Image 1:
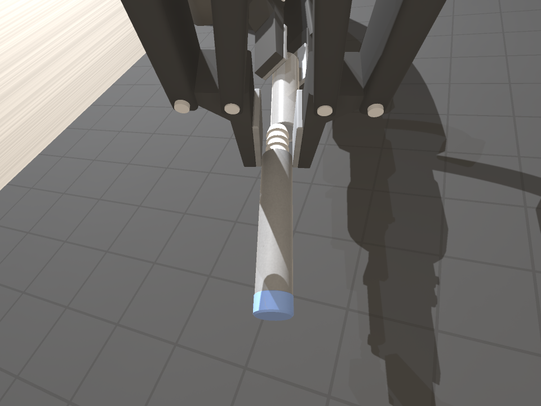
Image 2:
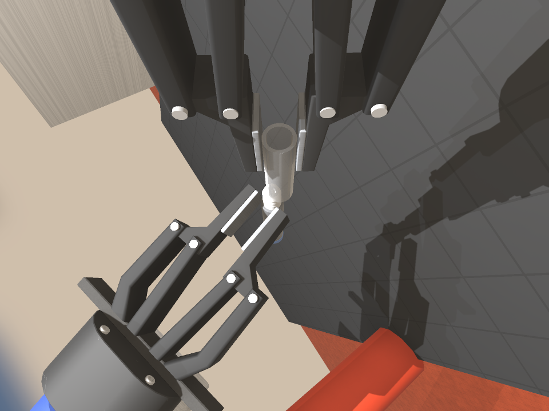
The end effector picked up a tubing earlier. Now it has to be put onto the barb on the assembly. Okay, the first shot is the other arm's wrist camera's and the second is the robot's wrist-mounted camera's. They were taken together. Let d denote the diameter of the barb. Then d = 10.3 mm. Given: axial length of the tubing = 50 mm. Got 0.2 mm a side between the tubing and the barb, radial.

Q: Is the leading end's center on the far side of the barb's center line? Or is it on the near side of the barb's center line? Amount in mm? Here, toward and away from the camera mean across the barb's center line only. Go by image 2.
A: Near side, 0.5 mm

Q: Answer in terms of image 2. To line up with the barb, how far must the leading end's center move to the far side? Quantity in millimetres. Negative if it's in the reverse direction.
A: 0.5

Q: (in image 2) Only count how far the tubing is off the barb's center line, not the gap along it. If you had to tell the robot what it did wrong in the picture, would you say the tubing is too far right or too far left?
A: I'd say it's too far right.

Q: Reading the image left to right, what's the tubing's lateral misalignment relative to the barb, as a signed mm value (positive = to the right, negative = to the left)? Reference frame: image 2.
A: +4.3 mm
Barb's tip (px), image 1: [277, 129]
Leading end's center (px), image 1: [285, 132]
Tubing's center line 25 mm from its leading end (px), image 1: [285, 95]
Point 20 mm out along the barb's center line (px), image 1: [278, 99]
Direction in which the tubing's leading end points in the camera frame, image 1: [-0.03, 0.85, -0.52]
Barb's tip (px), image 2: [271, 190]
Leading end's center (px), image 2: [279, 190]
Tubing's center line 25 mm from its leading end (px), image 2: [279, 168]
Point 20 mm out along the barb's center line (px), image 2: [270, 173]
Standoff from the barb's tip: 0.7 mm
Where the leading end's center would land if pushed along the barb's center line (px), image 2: [279, 190]
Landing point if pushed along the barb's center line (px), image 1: [285, 134]
